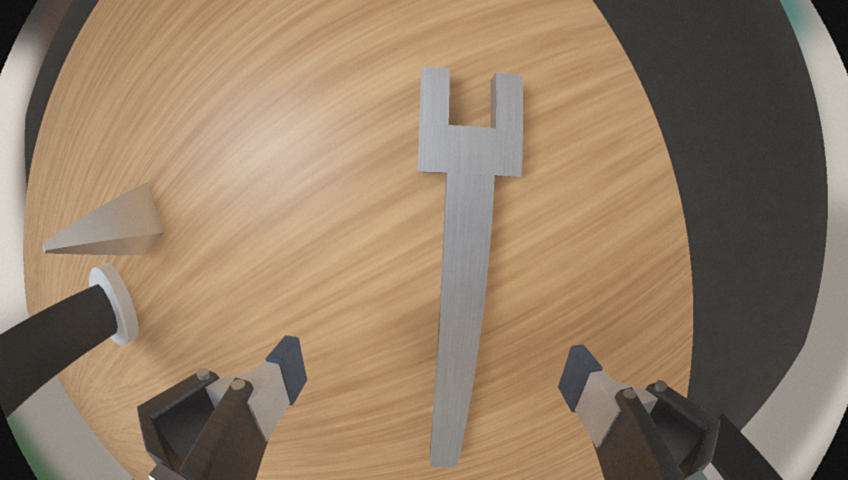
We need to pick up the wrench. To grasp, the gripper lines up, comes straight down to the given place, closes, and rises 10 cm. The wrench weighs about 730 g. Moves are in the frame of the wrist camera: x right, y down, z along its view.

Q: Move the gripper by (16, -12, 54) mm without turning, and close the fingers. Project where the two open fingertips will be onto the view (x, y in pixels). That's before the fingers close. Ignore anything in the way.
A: (367, 302) and (548, 306)

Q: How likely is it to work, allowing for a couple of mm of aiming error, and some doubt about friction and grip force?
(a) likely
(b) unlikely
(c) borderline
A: a

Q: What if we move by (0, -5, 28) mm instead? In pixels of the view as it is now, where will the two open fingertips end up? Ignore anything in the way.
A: (325, 327) and (539, 334)

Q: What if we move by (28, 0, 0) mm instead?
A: (372, 365) and (616, 357)

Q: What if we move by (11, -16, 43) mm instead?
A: (353, 300) and (548, 305)

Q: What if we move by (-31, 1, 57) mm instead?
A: (294, 319) and (467, 332)

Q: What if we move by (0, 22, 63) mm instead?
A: (347, 351) and (514, 357)

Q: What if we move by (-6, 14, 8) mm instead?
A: (301, 379) and (539, 389)

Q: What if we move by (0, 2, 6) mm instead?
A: (309, 359) and (556, 366)
